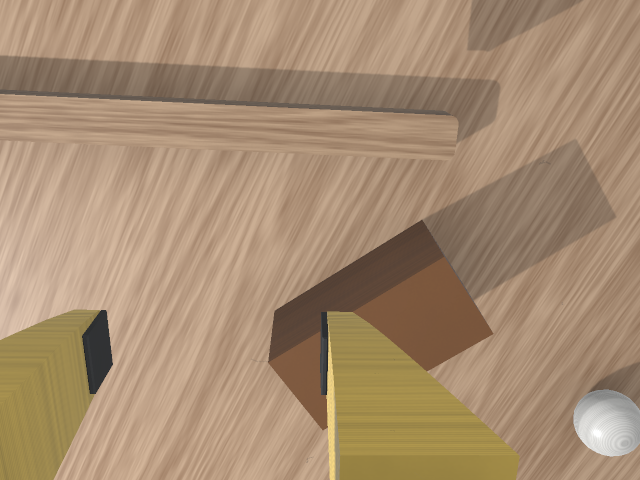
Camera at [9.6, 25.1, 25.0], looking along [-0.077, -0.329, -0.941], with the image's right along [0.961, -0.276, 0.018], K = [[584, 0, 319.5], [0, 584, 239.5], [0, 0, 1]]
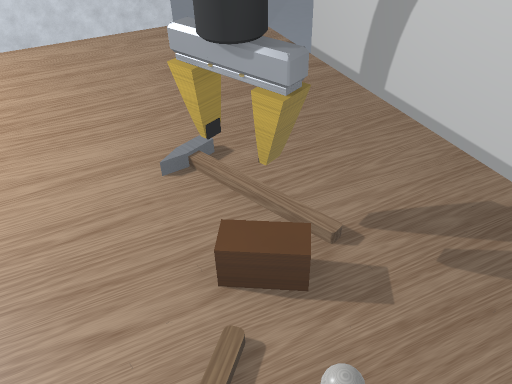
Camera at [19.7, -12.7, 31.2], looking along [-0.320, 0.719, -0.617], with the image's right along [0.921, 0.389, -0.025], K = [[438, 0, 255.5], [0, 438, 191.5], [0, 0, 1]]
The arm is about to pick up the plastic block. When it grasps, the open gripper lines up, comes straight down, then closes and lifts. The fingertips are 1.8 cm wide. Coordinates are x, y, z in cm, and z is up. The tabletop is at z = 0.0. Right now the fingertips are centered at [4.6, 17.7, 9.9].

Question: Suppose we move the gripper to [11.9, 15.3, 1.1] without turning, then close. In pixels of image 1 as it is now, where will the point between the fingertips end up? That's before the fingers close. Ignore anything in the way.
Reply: [422, 242]

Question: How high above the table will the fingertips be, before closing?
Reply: 1.1 cm

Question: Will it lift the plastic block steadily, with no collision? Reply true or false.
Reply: false
